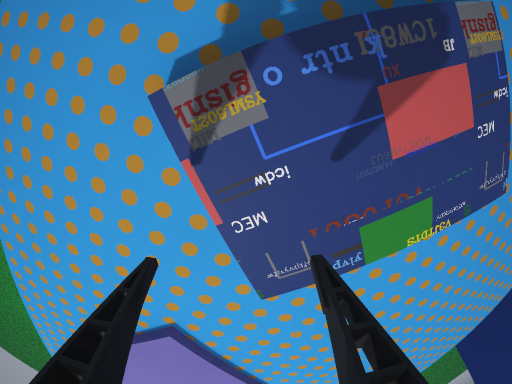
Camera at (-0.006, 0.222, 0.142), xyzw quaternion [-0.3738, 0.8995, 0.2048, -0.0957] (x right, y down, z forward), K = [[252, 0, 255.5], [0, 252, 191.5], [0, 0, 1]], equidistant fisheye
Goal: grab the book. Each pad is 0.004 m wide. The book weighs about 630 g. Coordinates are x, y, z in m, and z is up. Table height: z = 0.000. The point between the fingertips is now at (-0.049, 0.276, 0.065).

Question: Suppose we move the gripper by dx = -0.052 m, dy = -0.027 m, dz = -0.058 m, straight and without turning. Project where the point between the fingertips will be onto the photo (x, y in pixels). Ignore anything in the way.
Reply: (324, 220)

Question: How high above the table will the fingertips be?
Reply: 0.007 m

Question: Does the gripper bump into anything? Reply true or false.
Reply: true

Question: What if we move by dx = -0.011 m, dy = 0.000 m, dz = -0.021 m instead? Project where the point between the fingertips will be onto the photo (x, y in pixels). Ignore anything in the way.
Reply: (250, 245)

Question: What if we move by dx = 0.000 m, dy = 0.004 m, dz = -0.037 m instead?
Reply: (230, 219)

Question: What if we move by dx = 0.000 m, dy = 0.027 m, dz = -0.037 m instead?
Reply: (204, 242)

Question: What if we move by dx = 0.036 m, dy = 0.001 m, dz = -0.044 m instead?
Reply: (185, 167)
